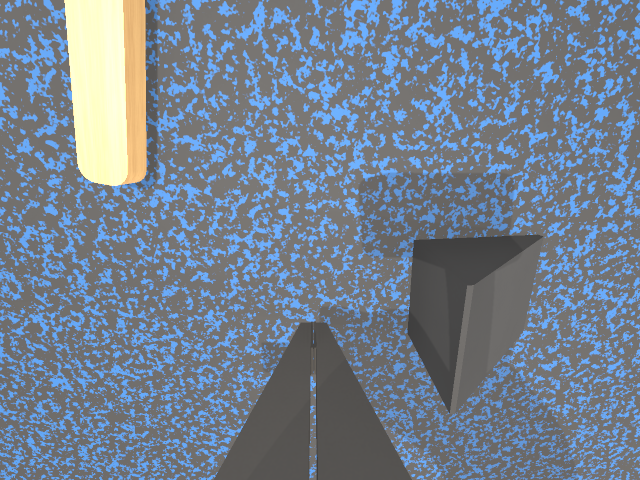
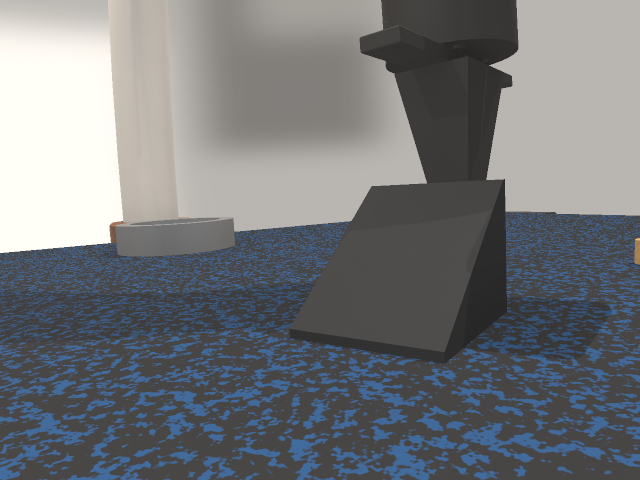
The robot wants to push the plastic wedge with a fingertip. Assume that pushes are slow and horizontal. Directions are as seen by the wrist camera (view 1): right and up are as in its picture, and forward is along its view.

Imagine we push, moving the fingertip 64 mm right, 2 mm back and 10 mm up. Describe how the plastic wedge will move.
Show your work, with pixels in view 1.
The push goes from (313, 333) to (468, 312).
In view 1, it goes mostly right.
The center of mass is at (469, 304). Projected to the push's height, it's at (476, 310).
The push's line passes through the center of mass.
Pushing right, through the center of mass, slides it with almost no turn.
Answer: It slides along with almost no turn.

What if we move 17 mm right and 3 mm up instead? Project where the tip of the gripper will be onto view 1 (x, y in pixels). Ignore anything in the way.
(354, 327)
